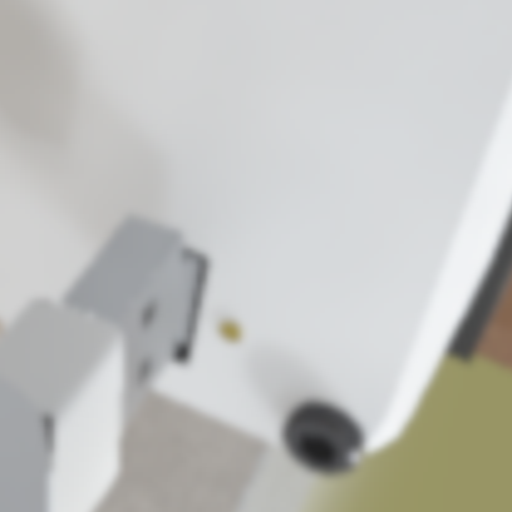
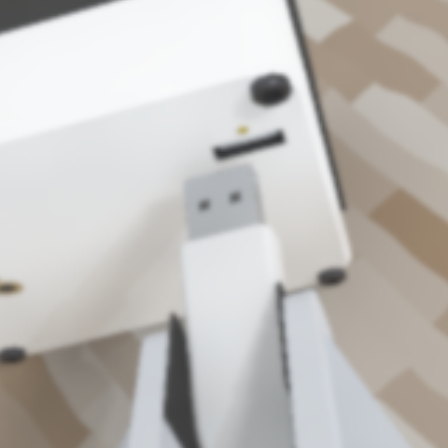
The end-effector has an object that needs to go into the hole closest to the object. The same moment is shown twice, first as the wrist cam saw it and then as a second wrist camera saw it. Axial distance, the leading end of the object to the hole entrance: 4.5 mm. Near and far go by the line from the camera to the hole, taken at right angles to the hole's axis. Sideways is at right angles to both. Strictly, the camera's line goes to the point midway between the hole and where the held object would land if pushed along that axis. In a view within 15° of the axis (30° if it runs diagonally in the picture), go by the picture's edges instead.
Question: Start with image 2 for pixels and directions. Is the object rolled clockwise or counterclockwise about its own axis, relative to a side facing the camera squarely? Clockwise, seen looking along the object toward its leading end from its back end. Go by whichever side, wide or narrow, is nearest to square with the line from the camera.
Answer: counterclockwise
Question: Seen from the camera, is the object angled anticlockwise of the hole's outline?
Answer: Yes
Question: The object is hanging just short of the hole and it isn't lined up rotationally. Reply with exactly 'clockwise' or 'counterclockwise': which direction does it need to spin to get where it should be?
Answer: clockwise
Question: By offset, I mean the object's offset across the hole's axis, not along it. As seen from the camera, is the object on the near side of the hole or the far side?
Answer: far
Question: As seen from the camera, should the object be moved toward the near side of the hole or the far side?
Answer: near
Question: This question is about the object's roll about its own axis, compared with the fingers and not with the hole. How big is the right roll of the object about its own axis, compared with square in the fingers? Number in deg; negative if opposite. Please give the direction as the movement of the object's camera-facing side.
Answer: 0
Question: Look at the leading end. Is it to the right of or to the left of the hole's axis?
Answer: left
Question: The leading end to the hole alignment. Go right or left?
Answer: right
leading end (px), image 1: (153, 285)
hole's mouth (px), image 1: (170, 302)
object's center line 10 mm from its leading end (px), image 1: (90, 369)
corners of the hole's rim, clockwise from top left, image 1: (151, 232), (210, 257), (188, 368), (133, 343)
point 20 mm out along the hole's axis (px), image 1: (49, 479)
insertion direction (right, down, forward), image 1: [0.46, -0.70, 0.54]
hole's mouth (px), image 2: (249, 145)
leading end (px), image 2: (220, 177)
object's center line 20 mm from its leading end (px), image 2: (234, 289)
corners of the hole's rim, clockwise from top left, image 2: (210, 147), (282, 128), (287, 143), (217, 162)
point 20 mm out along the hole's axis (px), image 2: (271, 251)
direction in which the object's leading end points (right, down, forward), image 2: [-0.11, -0.84, 0.54]
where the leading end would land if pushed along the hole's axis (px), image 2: (216, 154)
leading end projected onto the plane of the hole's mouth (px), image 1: (179, 248)
